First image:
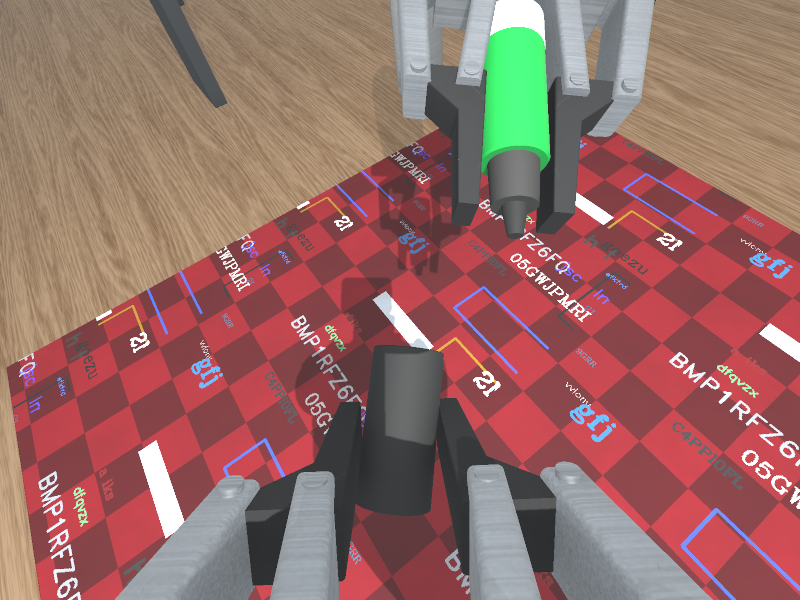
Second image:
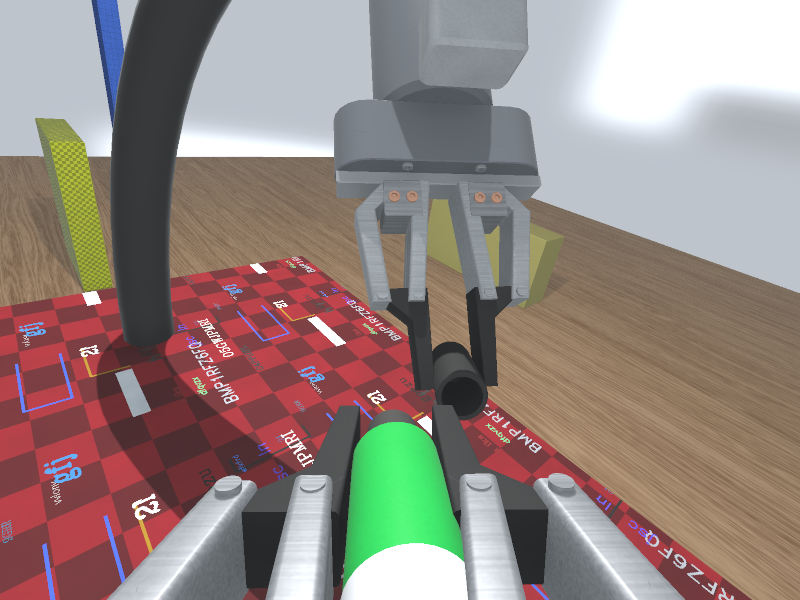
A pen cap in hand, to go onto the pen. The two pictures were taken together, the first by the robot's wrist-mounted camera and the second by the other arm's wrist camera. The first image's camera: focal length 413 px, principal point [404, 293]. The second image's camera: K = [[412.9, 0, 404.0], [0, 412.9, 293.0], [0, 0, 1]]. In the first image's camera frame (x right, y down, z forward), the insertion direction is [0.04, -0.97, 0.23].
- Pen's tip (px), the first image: [515, 236]
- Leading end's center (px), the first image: [408, 350]
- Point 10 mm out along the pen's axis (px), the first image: [516, 270]
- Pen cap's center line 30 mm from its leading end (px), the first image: [396, 464]
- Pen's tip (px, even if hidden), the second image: [390, 418]
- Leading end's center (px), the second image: [462, 396]
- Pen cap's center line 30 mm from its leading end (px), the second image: [452, 368]
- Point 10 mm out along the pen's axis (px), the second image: [389, 403]
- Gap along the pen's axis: 32.0 mm
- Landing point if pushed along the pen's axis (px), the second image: [485, 440]
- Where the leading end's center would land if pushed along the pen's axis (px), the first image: [412, 242]

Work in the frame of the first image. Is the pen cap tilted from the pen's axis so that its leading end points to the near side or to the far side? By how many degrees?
Far side, 1 deg

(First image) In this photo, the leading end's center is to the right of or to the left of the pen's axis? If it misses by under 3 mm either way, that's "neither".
Left

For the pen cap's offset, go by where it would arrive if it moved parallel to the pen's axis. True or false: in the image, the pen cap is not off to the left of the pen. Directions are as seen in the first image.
False

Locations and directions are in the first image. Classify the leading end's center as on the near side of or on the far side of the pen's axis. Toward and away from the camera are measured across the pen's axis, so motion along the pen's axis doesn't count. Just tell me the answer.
Far side

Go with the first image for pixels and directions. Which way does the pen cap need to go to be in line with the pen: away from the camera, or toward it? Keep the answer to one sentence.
It needs to go toward the camera.

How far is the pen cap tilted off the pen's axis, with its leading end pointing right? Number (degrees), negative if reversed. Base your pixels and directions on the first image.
4

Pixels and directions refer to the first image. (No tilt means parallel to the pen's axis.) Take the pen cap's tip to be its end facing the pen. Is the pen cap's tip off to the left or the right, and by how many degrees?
The right, 4°
